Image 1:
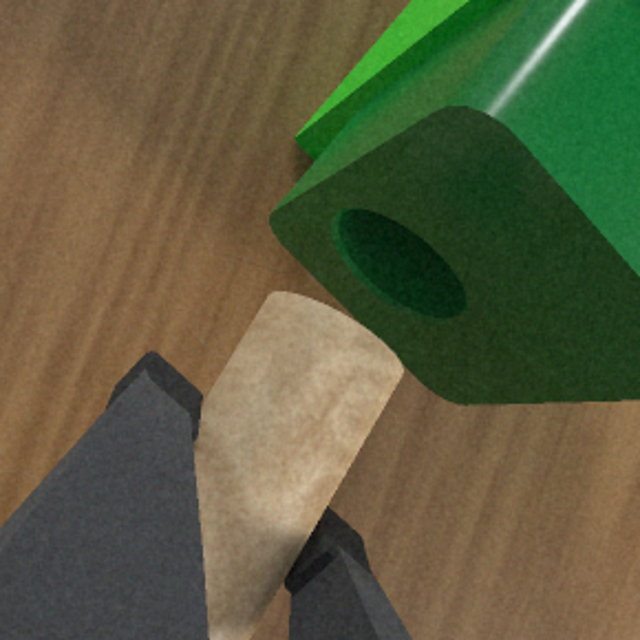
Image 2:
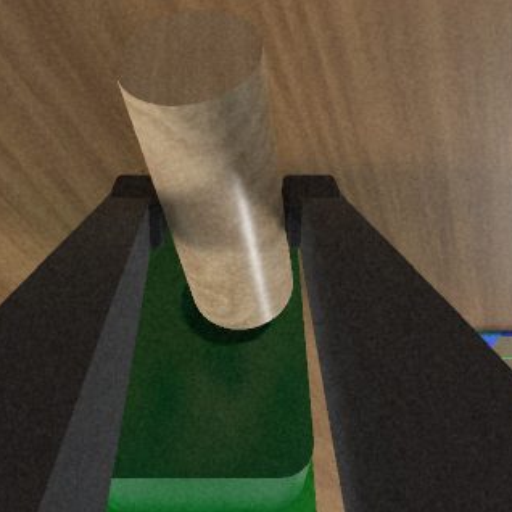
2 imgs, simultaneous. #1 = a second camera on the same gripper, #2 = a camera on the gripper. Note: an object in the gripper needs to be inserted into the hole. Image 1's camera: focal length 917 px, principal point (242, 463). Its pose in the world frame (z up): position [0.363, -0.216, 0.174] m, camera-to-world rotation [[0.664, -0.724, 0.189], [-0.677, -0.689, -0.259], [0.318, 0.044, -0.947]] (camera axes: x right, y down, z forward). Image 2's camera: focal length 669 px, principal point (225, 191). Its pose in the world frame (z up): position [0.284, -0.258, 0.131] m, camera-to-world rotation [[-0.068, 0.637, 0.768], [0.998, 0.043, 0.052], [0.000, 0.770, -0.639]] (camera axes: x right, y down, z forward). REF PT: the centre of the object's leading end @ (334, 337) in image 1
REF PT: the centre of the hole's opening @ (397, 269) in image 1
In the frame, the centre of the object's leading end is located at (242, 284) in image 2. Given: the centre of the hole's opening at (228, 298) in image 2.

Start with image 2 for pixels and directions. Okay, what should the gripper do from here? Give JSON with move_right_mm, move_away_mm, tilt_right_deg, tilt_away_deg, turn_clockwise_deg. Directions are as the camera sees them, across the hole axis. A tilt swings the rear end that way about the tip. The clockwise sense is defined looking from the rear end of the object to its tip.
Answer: {"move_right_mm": -3.0, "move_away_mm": 6.3, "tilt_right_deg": 8, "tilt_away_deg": 0, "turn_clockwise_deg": 0}
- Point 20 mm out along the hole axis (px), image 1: (318, 367)
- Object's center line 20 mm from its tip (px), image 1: (263, 456)
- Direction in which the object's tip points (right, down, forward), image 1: [0.51, -0.85, 0.12]
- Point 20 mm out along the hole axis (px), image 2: (229, 252)
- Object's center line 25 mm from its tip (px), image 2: (226, 214)
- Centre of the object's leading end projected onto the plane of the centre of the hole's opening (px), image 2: (240, 322)
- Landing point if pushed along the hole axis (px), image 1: (405, 249)
